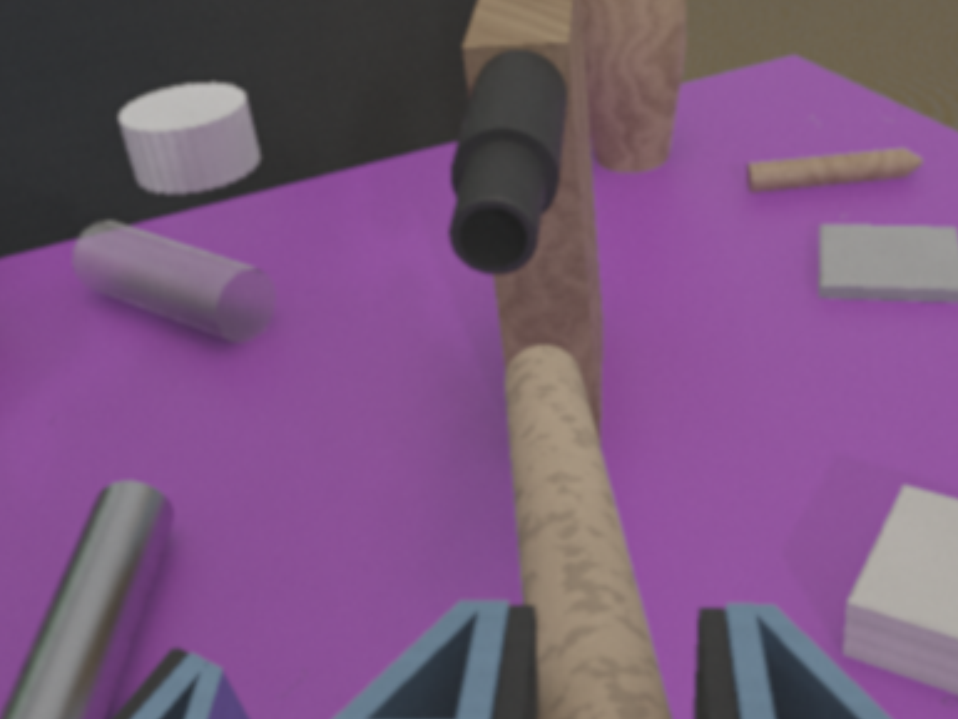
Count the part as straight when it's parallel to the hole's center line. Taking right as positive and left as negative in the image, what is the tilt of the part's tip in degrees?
-5°
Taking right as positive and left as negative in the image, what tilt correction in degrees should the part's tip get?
5°
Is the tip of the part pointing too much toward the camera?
No
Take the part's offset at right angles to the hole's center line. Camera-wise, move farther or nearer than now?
Nearer
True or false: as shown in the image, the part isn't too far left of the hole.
True
